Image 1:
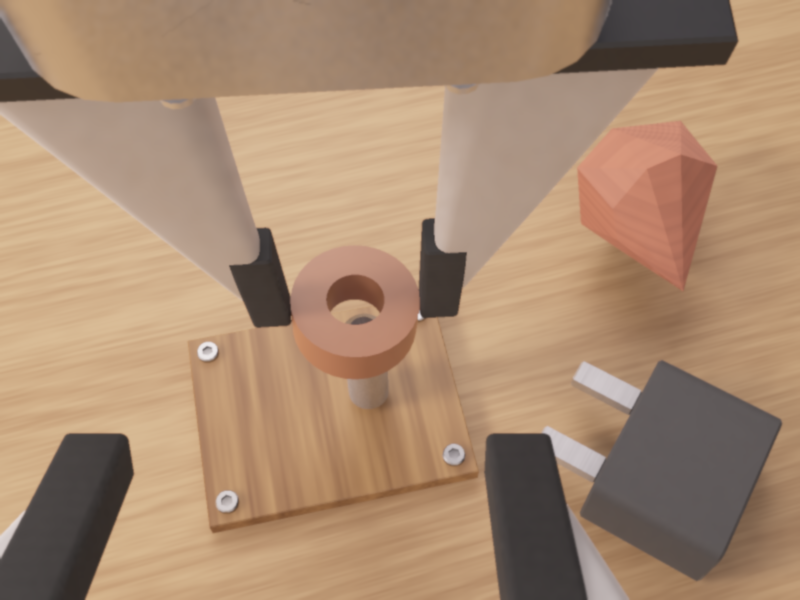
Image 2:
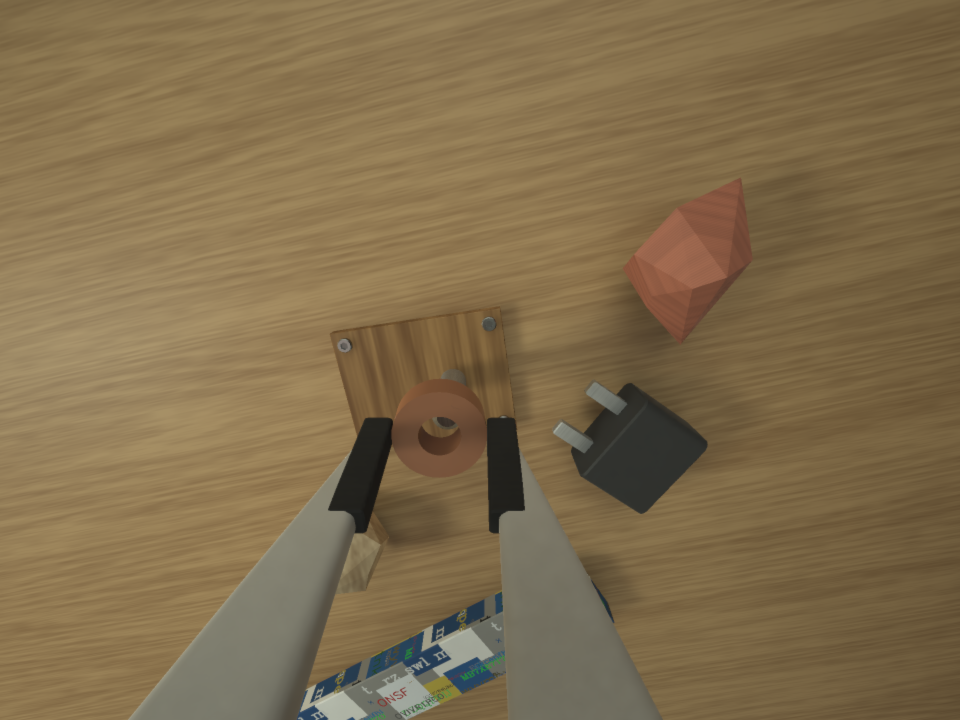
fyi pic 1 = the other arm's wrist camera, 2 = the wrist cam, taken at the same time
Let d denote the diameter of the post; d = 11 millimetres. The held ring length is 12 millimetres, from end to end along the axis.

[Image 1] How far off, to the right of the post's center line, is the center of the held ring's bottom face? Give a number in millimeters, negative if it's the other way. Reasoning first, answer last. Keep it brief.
Leading end at (354, 324), post at (363, 329)
Gap along the axis ≈ 2.2 mm
Pushed straight on, it lands at (355, 328)
Its miss has a component of 7.9 px to the left
Scale that way ≈ 4.11 px/mm
Offset = 7.9 / 4.11 = 1.9 mm
Final answer: -1.9
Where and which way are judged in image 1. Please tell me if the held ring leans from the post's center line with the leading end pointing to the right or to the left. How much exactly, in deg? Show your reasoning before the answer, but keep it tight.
Leading end at (354, 324)
10 mm back along its center line: (355, 303)
If it were straight, that would be at (352, 303)
The difference has a component of 2.6 px to the right
At about 4.31 px/mm, that's 2.6 / 4.31 = 0.6 mm
Its back end leans asin(0.6 / 10) = 3° that way, so its leading end points to the left
Final answer: Left, 3 degrees
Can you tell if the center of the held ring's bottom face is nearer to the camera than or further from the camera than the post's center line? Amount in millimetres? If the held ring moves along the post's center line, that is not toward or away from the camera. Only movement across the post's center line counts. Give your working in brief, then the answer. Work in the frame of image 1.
Image 1: leading end at (354, 324), post at (363, 329)
Image 2: leading end at (440, 419), post at (446, 417)
Let g be the gap along the axis, d the offset away from image 1's camera, and s the offset to the right in image 1
s ≈ -1.9 mm
In image 1 it looks 1.4 mm out along the axis: 0.48 g + 0.88 d + 0.01 s = 1.4
In image 2 it looks 0.9 mm out along the axis: 0.44 g - 0.88 d - 0.2 s = 0.9
Solving: g = 2.1 mm, d = 0.5 mm
Final answer: Further, 0.5 mm
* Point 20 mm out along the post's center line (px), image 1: (359, 286)
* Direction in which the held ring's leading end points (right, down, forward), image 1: [-0.05, 0.50, 0.86]
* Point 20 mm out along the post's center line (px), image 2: (442, 447)
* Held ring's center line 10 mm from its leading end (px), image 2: (439, 433)
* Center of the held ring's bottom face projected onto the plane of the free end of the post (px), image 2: (441, 416)
